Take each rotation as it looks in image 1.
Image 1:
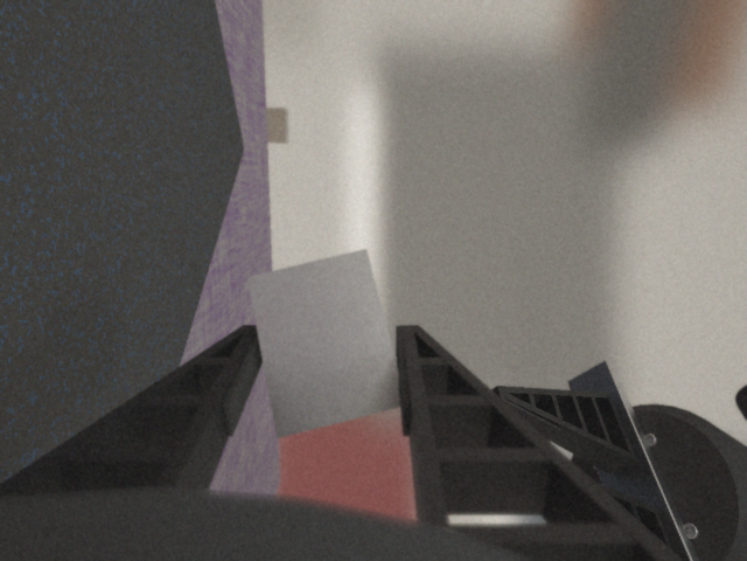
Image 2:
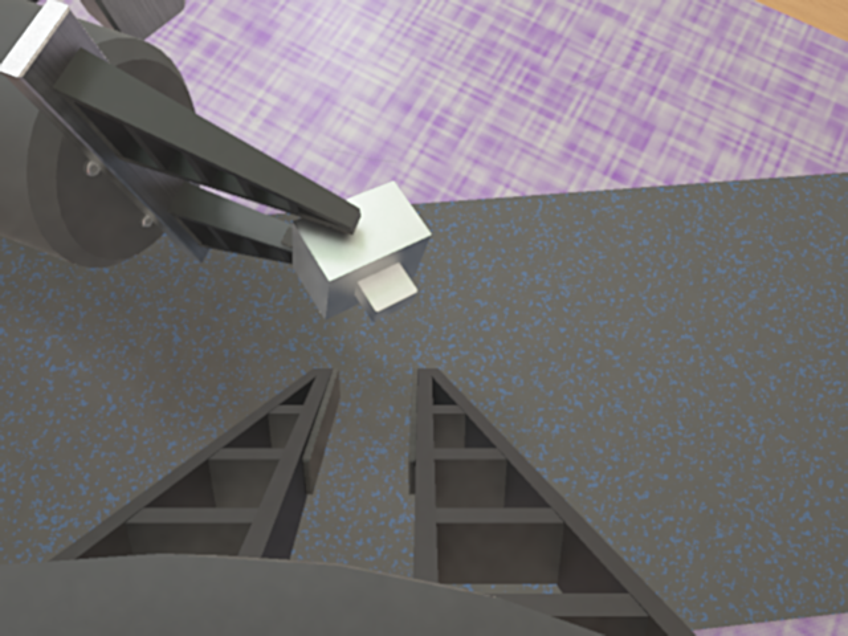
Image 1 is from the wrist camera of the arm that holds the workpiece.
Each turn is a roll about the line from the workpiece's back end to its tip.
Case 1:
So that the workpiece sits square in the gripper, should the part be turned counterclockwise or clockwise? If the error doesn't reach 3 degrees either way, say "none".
Clockwise

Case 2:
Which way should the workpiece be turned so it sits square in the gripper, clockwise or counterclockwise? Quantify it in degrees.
Clockwise, 14 degrees

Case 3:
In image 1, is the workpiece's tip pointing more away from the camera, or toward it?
Away
